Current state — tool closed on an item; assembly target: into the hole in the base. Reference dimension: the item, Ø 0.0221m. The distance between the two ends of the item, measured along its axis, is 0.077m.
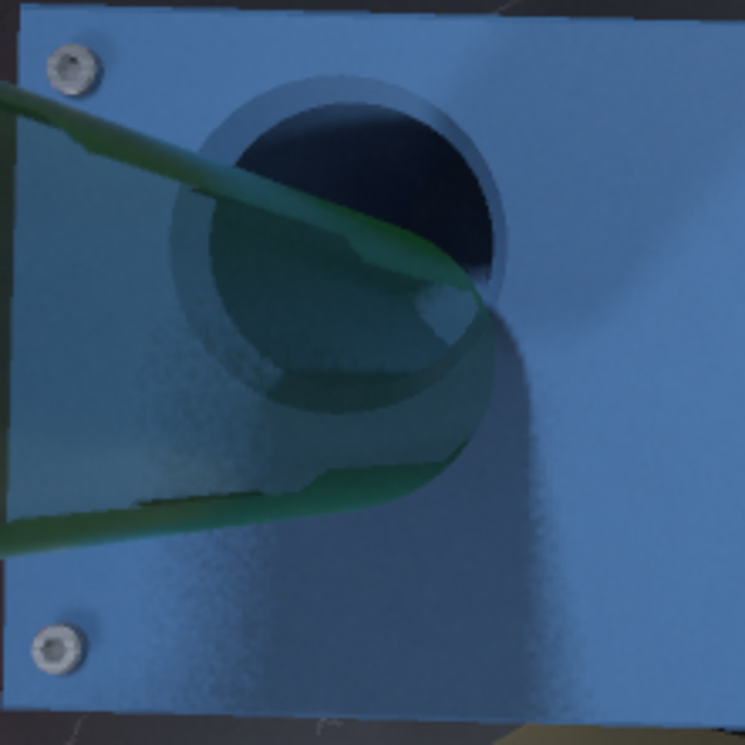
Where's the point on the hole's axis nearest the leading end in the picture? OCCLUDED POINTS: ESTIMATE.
x=281, y=241
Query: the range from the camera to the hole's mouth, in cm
12.9 cm
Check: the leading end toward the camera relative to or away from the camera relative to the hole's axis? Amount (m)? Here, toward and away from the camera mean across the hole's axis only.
0.005 m toward
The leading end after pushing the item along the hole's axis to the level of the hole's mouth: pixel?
x=403, y=359
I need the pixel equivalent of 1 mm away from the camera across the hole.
12.1
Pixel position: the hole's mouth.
x=338, y=244
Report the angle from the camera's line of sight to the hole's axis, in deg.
29
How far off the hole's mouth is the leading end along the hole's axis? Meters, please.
0.008 m
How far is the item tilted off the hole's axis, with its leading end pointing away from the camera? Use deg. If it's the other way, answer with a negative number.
6
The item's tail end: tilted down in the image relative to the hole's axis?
no
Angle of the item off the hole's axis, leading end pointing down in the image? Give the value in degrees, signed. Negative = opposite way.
6
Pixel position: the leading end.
x=351, y=364
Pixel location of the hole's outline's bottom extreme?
x=342, y=389
